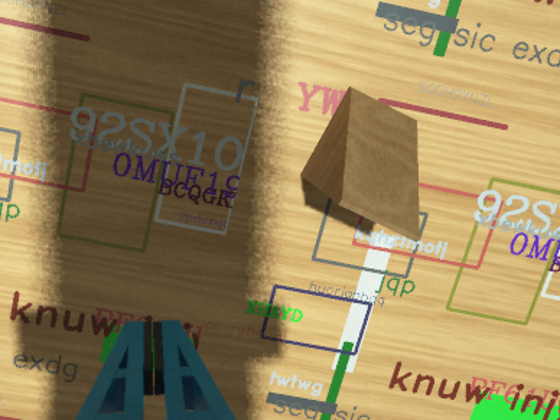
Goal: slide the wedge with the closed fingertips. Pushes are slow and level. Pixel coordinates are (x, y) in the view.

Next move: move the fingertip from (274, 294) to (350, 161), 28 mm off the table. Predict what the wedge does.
It slides, and turns clockwise by about 30° (seen from above).
